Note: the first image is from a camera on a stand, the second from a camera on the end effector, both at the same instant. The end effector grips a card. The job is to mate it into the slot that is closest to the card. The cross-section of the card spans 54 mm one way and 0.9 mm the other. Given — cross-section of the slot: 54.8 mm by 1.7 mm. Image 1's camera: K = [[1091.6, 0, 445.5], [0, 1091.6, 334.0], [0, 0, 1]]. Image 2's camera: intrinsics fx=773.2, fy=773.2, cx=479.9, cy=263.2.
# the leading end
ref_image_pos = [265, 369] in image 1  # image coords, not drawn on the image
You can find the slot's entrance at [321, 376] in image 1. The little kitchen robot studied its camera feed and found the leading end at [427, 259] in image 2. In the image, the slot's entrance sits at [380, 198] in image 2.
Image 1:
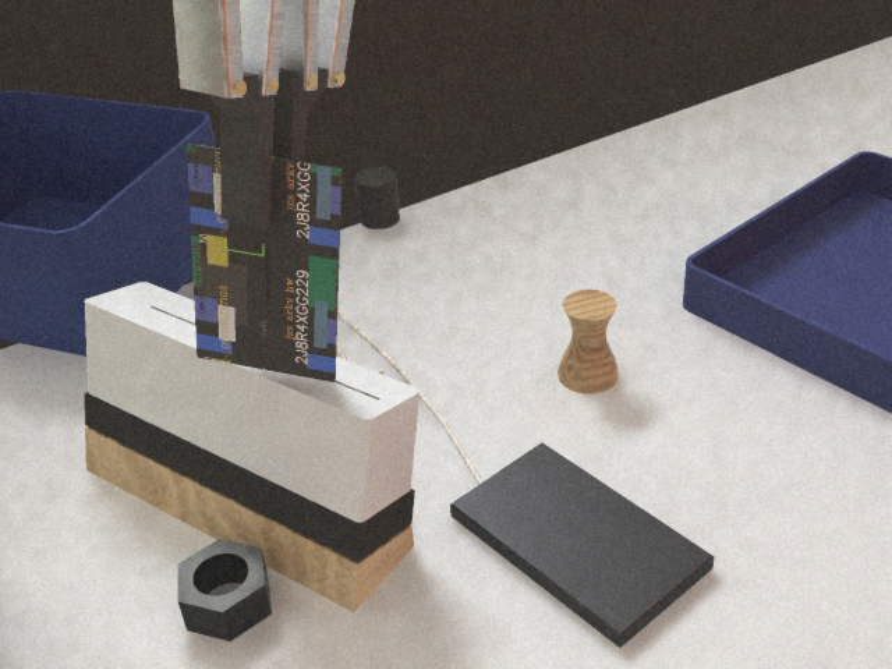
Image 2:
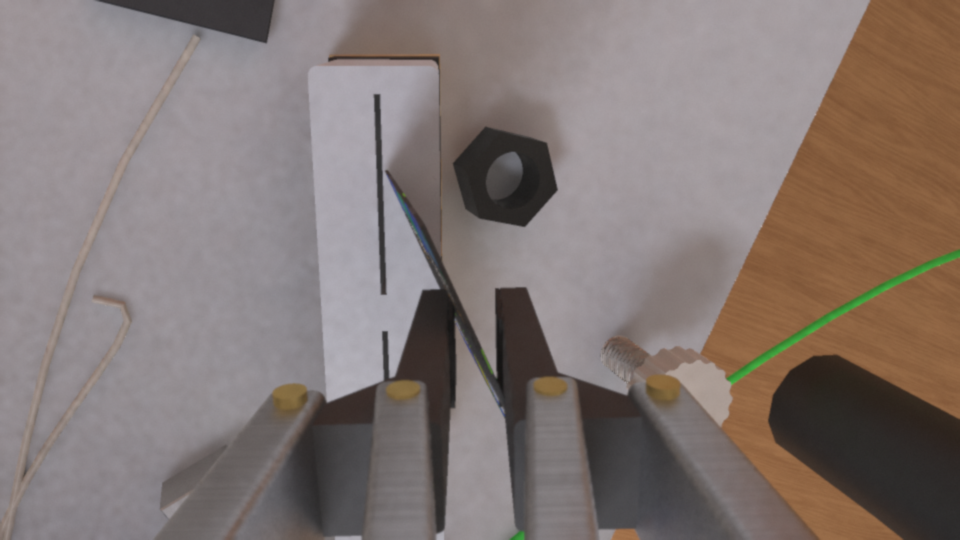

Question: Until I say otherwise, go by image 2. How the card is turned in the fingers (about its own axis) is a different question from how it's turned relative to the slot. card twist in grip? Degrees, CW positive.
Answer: -22°

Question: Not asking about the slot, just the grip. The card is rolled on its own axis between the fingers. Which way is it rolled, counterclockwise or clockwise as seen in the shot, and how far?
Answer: Counterclockwise, 22°
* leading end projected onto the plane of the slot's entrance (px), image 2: [427, 258]
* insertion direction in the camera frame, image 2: [-0.06, -0.29, 0.96]

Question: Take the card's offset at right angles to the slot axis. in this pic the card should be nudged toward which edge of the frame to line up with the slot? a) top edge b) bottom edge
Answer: a

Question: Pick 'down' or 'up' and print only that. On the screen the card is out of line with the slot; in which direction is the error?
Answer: down

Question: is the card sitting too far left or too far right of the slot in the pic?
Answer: too far right

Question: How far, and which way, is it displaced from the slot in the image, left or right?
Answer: 12.4 mm right
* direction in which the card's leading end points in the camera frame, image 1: [-0.08, 0.85, 0.52]
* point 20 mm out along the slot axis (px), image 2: [374, 215]
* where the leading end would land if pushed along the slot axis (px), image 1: [265, 372]
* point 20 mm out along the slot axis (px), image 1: [324, 327]
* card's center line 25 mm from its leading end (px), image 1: [265, 312]
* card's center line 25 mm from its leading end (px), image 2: [440, 281]
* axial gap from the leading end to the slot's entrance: 1.1 mm

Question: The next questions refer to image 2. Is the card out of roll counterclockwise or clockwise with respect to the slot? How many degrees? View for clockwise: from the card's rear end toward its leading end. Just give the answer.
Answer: counterclockwise, 23°

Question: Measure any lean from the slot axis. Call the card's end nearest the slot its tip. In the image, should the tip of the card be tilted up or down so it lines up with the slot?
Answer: up

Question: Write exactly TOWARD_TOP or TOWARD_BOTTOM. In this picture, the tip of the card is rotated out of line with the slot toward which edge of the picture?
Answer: TOWARD_BOTTOM

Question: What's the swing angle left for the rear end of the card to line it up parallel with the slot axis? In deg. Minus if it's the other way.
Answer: 7

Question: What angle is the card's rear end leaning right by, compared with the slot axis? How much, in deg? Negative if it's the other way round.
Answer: 7
